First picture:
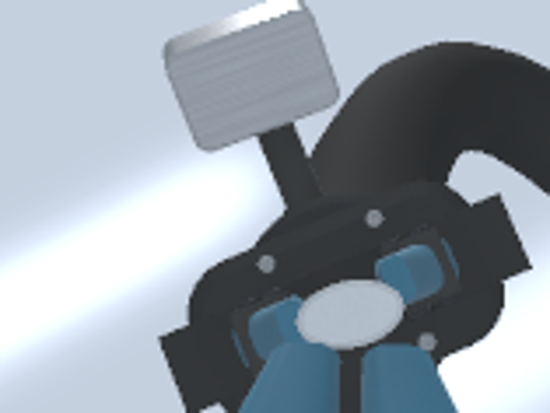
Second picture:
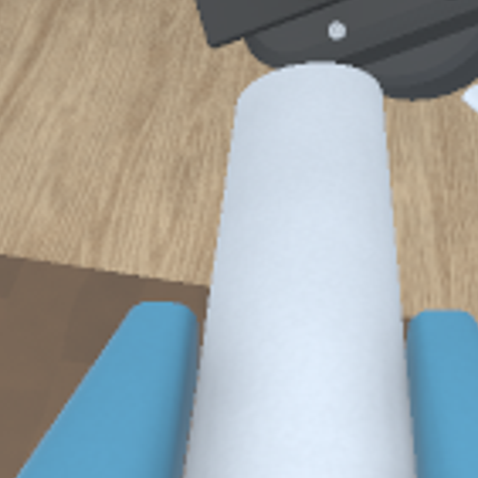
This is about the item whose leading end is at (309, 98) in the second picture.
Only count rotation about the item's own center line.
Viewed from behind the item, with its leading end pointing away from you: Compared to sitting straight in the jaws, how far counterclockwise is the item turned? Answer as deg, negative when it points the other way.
+11
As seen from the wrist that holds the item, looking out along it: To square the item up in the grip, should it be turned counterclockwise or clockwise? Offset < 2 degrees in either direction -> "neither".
Clockwise
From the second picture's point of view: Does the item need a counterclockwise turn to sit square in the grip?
No
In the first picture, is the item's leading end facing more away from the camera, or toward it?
Toward
